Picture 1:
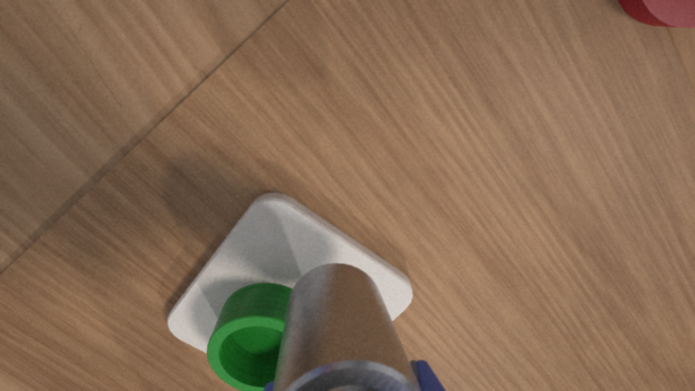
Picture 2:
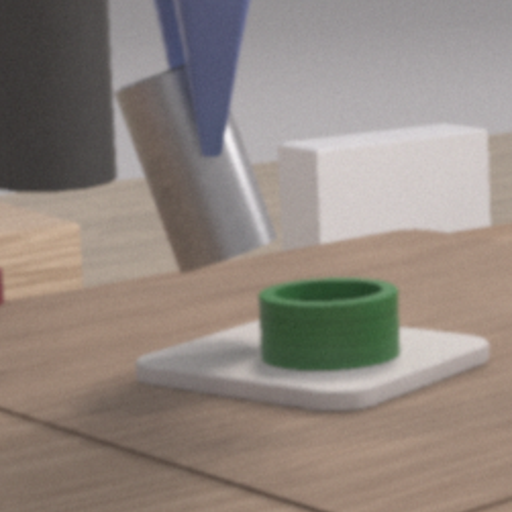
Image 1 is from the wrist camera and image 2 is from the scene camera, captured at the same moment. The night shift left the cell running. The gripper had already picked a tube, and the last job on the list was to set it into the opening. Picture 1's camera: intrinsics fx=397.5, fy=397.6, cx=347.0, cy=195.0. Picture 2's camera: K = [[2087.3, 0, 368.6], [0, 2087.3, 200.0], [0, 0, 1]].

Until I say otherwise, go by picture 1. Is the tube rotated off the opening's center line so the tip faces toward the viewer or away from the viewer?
Away

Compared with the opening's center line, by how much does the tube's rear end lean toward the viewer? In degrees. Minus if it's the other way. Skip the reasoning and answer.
17.8

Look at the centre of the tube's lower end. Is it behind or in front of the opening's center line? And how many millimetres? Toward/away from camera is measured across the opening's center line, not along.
34 mm in front

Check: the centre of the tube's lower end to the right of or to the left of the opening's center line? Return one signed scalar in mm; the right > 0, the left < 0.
23

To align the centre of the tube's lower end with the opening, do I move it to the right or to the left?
Left

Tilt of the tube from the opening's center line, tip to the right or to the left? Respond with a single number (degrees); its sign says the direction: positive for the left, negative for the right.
1.4

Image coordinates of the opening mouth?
[261, 358]

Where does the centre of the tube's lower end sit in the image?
[335, 309]

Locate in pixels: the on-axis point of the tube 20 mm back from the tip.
[338, 339]

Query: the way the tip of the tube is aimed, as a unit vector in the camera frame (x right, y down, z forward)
[-0.08, -0.14, 0.99]

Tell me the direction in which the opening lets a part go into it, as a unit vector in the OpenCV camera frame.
[0.00, -0.43, 0.90]

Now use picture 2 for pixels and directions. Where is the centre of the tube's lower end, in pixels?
[228, 254]

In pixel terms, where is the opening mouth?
[328, 290]

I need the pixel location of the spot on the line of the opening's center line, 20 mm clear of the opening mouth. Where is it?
[325, 222]

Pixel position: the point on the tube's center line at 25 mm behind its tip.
[200, 176]

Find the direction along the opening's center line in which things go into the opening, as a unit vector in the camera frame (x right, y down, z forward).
[0.04, 0.99, 0.15]

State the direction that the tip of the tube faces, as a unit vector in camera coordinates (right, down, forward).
[0.34, 0.94, 0.08]

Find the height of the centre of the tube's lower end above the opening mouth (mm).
7

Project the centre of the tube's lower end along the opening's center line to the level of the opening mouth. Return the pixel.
[229, 276]

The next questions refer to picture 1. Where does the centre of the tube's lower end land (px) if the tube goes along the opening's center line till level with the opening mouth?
[335, 295]
